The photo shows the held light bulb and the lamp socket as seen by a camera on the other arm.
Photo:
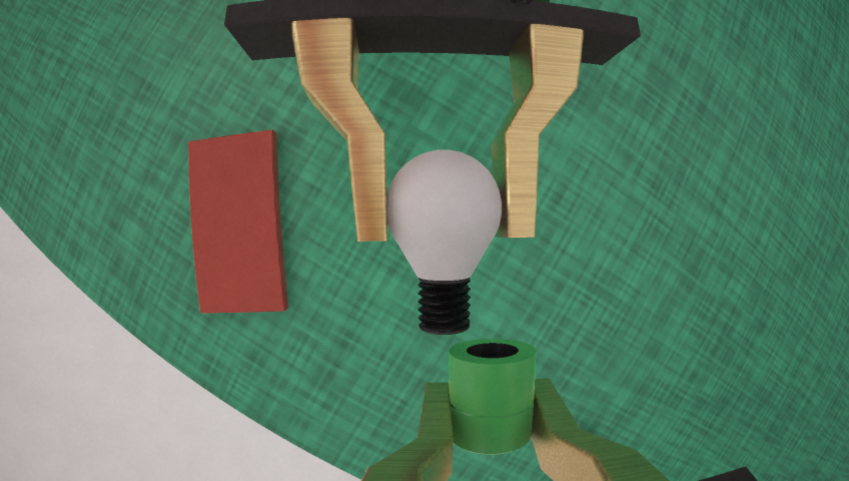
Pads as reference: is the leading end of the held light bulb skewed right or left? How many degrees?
0°
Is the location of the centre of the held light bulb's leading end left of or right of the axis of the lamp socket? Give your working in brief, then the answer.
Leading end at (444, 327), lamp socket at (492, 350)
Gap along the axis ≈ 7.7 mm
Pushed straight in, it lands at (444, 359)
Its miss has a component of 47.9 px left
Scale that way ≈ 4.19 px/mm
Offset = 47.9 / 4.19 = 11.4 mm
So: left
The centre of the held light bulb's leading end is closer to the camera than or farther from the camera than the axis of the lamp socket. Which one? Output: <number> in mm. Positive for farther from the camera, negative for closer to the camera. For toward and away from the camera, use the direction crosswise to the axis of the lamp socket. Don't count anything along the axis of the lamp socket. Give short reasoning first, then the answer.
Leading end at (444, 327), lamp socket at (492, 350)
Gap along the axis ≈ 7.7 mm
Pushed straight in, it lands at (444, 359)
Its miss has a component of 9.2 px closer to the camera
Scale that way ≈ 1.27 px/mm
Offset = 9.2 / 1.27 = 7.2 mm
So: -7.2
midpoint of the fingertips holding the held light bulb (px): (444, 238)
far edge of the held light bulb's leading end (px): (445, 320)
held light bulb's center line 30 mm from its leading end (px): (443, 194)
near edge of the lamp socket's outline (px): (493, 358)
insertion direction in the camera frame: [0.02, 1.00, 0.03]
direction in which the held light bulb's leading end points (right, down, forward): [0.01, 1.00, 0.08]
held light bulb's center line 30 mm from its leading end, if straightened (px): (442, 194)
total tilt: 3°
